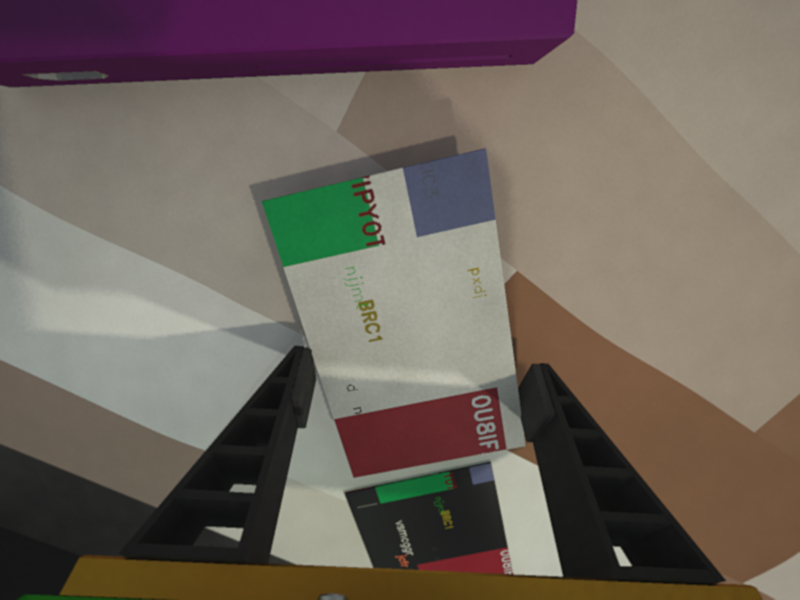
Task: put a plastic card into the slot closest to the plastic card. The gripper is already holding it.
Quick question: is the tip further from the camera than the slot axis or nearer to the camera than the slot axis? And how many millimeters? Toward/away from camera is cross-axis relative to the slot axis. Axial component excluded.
1.8 mm nearer
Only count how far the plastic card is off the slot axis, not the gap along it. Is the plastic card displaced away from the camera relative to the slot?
No
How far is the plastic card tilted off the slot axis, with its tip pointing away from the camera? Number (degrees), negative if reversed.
1
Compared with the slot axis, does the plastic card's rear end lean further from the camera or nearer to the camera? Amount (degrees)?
1° nearer
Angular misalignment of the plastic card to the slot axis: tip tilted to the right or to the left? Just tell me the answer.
left
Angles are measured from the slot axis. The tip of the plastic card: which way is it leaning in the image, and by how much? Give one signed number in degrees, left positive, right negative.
10°
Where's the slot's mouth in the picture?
(384, 62)
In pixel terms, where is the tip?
(371, 174)
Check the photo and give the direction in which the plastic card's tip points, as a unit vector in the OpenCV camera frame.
[-0.22, -0.92, -0.32]
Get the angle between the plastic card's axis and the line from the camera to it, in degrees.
89
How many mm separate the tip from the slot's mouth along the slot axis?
23.0 mm
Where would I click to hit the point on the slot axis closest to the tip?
(389, 174)
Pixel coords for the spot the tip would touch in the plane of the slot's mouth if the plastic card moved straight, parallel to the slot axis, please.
(364, 60)
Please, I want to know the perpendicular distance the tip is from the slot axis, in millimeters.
4.6
